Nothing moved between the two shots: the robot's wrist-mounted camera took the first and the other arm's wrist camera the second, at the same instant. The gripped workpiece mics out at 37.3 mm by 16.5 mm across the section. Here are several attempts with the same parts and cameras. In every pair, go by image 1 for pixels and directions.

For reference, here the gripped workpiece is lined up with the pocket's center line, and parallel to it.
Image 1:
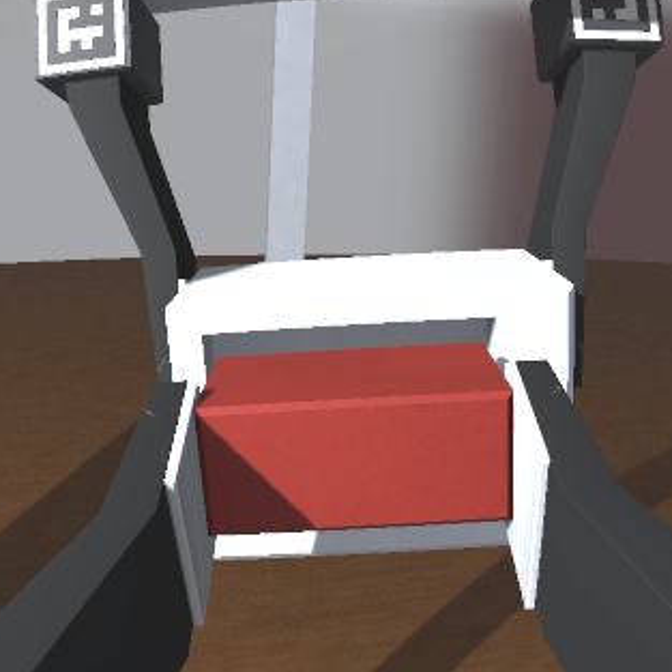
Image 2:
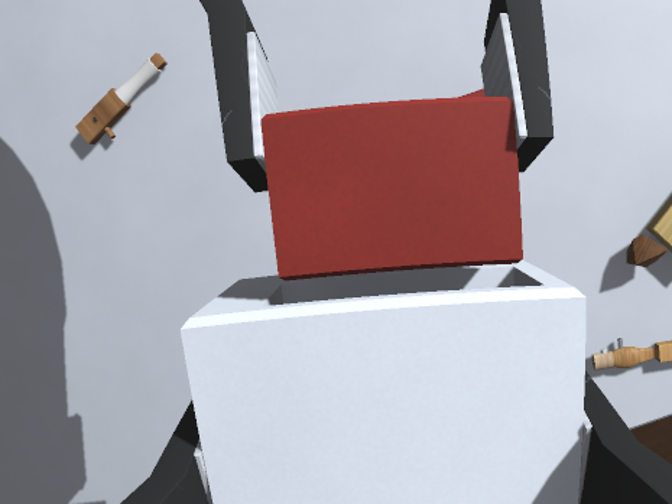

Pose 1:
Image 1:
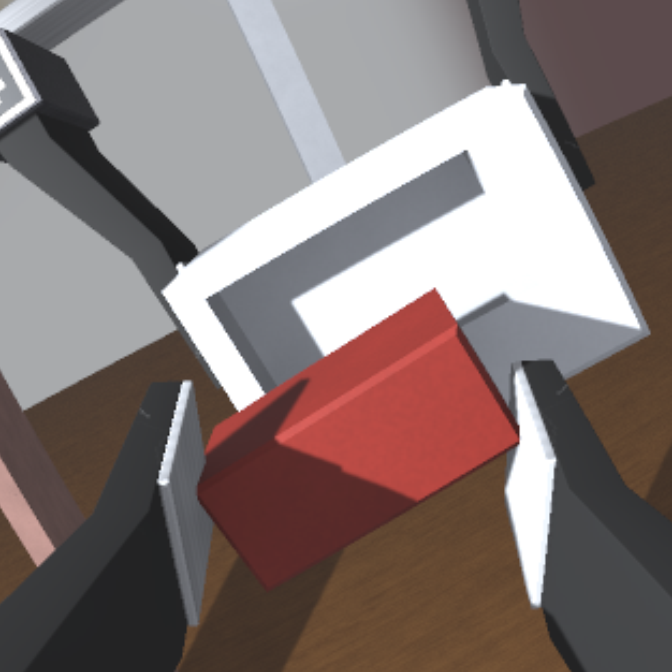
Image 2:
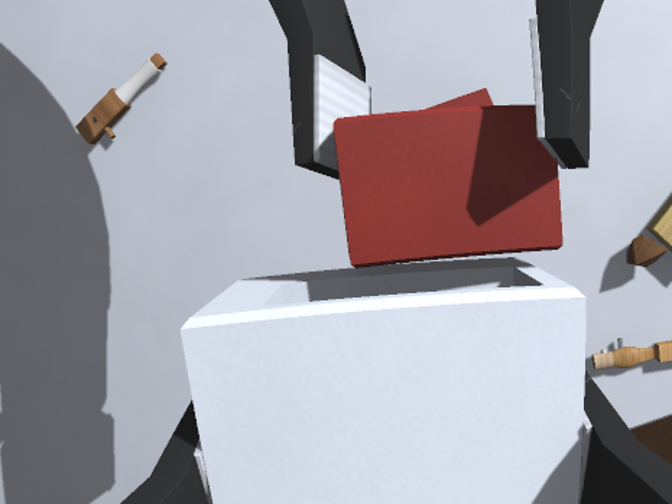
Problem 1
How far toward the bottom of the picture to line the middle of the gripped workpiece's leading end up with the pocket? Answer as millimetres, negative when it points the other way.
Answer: -16.0
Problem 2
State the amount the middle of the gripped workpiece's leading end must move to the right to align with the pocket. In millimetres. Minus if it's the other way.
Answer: +2.2
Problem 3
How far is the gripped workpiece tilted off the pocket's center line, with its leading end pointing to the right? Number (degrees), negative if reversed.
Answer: -0.9
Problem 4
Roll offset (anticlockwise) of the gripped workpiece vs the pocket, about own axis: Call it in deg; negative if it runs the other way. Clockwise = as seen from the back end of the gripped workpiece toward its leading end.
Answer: +3.0
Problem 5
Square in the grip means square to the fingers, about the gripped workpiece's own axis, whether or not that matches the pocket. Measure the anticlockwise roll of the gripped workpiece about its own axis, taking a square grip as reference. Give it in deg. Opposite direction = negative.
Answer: +29.5
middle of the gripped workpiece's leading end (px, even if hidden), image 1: [354, 403]
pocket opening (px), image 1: [372, 290]
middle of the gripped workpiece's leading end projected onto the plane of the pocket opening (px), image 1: [354, 397]

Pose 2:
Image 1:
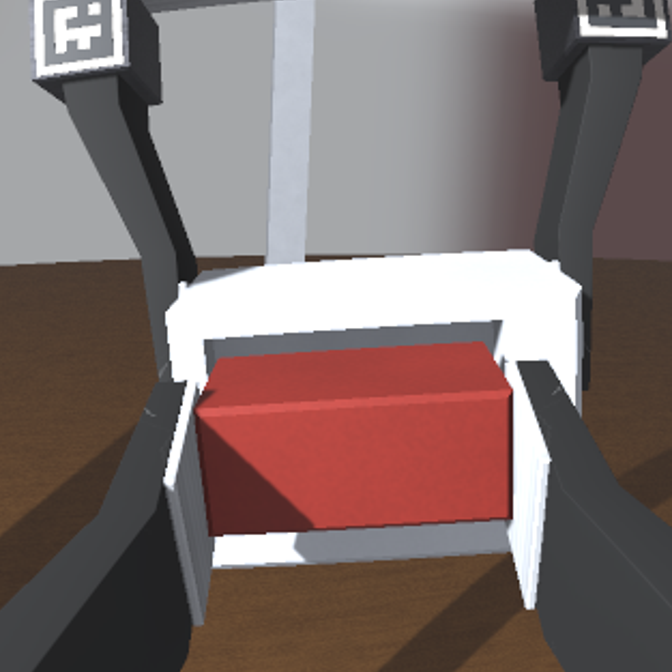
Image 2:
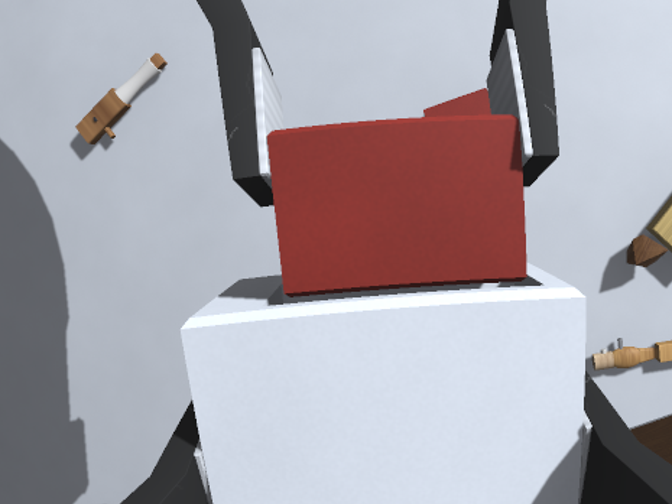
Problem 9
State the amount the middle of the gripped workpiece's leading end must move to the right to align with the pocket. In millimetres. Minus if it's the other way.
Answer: +0.5
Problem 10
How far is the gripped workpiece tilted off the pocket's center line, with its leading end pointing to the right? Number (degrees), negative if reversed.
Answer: +0.3
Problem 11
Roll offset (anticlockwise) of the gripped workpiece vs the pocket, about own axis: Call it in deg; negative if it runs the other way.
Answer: 0.0
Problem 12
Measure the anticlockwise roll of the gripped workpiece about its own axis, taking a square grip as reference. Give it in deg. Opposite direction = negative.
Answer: +0.4
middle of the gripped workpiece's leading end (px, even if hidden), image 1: [354, 403]
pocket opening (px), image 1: [358, 402]
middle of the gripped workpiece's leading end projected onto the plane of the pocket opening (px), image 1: [354, 402]

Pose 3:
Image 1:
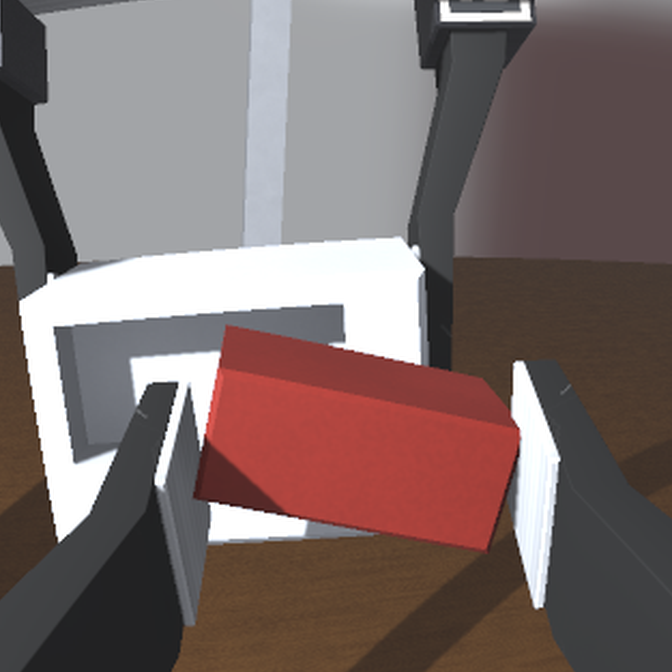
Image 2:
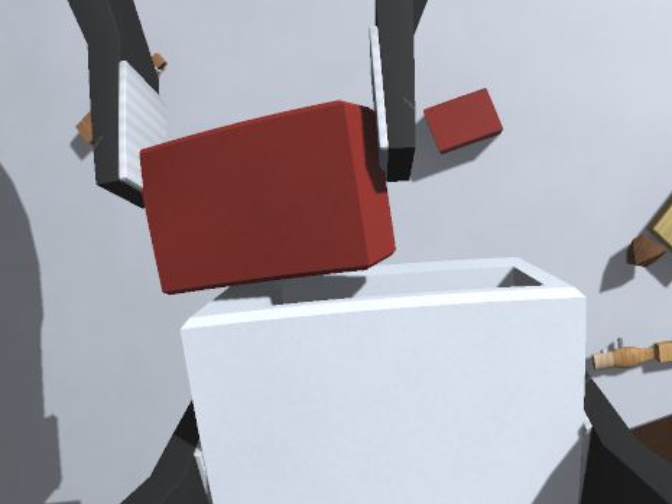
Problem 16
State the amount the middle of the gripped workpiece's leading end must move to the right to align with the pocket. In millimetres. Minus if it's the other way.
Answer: -20.5
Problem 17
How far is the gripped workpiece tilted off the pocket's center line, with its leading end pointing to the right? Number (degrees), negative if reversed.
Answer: -3.1
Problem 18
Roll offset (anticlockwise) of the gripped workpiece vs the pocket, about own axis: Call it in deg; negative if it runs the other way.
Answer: -16.6
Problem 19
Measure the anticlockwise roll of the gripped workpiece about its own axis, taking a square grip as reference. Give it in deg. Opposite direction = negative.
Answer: -16.6
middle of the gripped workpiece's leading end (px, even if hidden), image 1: [343, 404]
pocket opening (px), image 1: [202, 386]
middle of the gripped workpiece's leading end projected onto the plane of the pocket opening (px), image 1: [342, 398]

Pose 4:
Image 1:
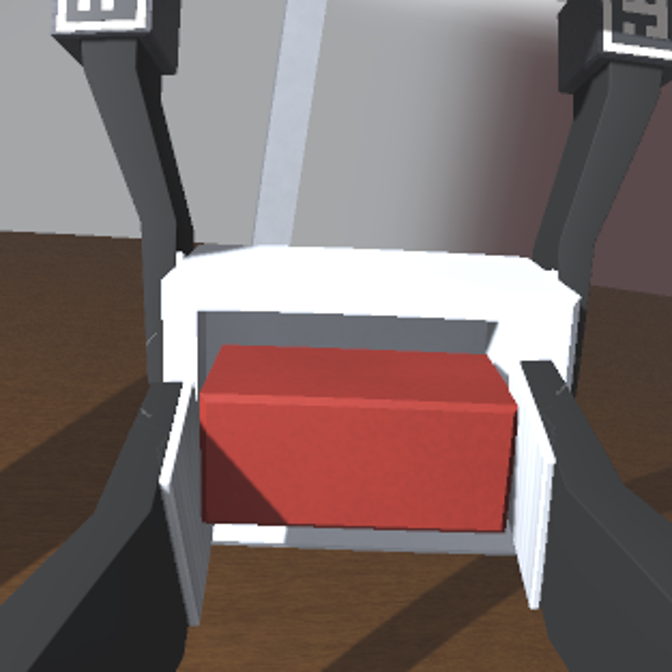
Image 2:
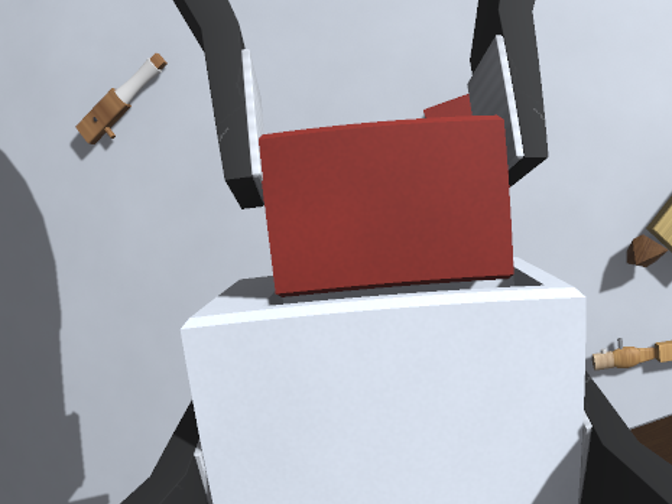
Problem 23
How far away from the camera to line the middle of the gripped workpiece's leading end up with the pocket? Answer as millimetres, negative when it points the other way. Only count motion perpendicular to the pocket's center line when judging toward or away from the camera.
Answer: -2.1
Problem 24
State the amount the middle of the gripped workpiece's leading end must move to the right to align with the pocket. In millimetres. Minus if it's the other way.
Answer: -0.9
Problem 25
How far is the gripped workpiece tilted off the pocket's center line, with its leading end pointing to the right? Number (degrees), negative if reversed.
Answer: -0.3
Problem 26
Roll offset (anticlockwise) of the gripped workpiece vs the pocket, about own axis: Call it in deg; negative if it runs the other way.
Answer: 0.0
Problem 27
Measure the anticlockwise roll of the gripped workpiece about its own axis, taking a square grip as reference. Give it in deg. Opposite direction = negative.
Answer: -5.7
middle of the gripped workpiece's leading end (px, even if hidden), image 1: [352, 403]
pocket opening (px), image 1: [345, 389]
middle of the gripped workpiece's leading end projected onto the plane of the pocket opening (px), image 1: [352, 402]

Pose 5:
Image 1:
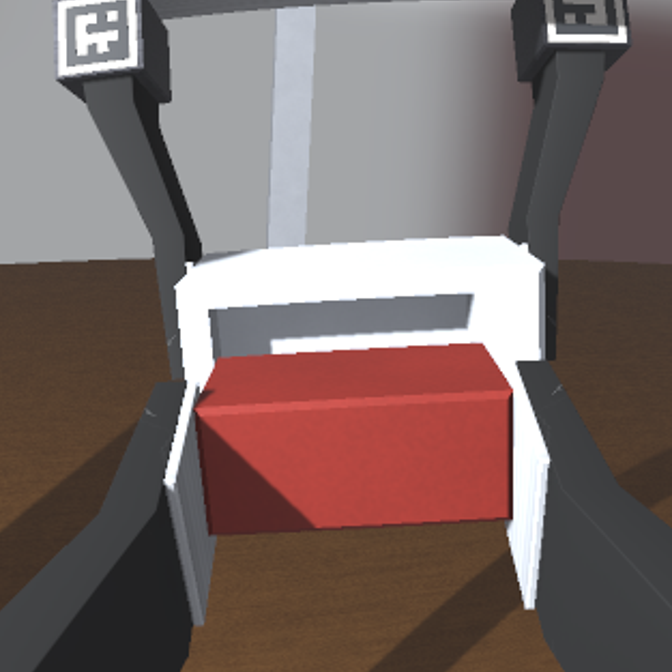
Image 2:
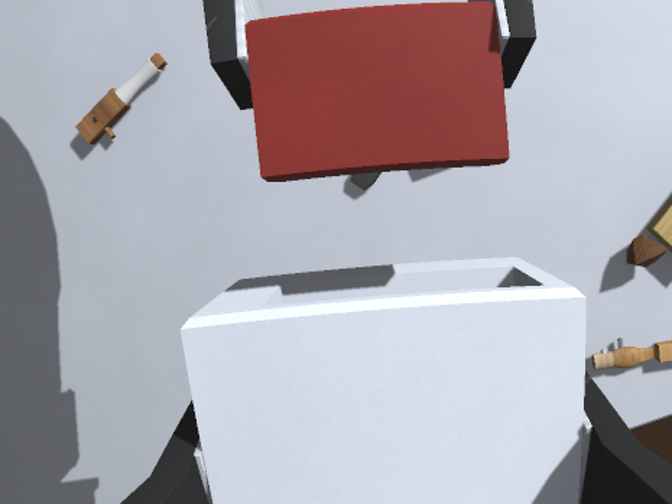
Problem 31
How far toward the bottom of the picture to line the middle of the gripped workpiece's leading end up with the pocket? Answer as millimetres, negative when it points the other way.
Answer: -0.8
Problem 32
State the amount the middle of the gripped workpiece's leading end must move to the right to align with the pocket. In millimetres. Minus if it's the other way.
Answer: -1.1
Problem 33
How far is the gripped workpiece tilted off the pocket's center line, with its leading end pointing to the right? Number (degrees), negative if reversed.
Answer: +0.1
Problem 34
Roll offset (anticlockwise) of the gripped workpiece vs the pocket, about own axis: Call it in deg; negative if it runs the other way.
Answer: 0.0
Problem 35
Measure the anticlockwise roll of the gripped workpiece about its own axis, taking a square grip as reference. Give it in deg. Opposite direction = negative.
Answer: 0.0
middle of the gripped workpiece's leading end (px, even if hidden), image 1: [353, 403]
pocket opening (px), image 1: [345, 366]
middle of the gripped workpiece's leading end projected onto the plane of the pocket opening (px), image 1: [351, 370]
